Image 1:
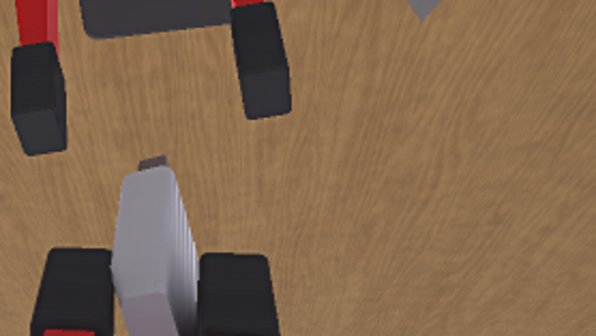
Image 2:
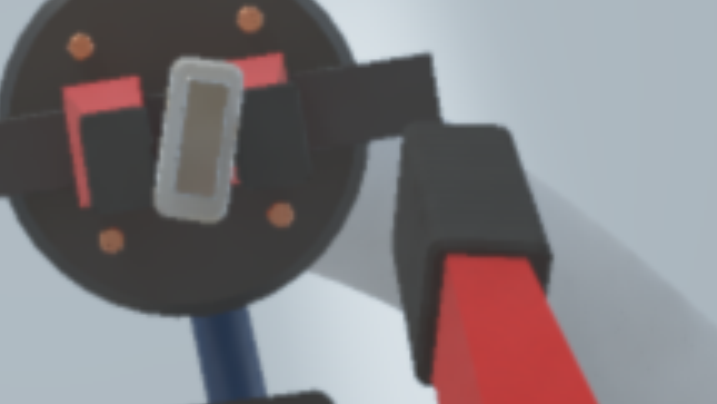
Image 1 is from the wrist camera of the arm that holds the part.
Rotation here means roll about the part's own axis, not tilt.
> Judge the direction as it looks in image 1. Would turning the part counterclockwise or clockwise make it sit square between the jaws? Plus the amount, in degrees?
Clockwise, 17°
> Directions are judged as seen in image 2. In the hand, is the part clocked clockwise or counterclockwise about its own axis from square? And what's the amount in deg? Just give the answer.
Clockwise, 17°
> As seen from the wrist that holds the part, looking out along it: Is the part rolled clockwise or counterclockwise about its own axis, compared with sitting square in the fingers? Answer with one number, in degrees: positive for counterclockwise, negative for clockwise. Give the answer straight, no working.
17
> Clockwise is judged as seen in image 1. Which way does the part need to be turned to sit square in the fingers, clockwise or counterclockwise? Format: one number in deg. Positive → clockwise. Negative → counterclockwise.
17
